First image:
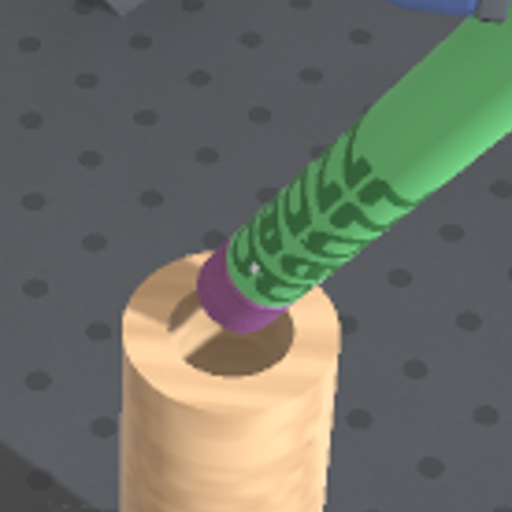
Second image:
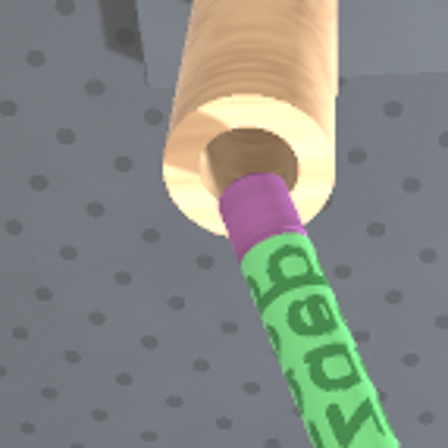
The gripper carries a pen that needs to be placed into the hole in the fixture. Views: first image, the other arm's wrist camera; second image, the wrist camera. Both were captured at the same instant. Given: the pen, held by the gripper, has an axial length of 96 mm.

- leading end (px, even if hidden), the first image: (235,292)
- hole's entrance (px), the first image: (231,329)
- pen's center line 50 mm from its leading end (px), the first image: (451,107)
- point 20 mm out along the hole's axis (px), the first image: (238,180)
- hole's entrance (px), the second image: (249,169)
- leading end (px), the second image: (248,189)
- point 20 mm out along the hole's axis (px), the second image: (239,272)
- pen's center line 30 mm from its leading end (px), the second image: (340,409)
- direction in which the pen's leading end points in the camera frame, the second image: [-0.38, -0.84, 0.39]
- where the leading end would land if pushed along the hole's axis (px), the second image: (250,166)
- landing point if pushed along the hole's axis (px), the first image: (234,326)

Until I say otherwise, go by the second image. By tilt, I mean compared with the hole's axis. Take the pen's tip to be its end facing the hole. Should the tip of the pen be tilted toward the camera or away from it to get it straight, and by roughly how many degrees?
Away from the camera, 20°

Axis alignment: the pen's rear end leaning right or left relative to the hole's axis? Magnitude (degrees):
right, 23°

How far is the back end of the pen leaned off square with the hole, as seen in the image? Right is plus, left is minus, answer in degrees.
23°

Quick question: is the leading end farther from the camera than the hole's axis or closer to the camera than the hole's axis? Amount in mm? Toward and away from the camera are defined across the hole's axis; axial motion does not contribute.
closer, 0.4 mm
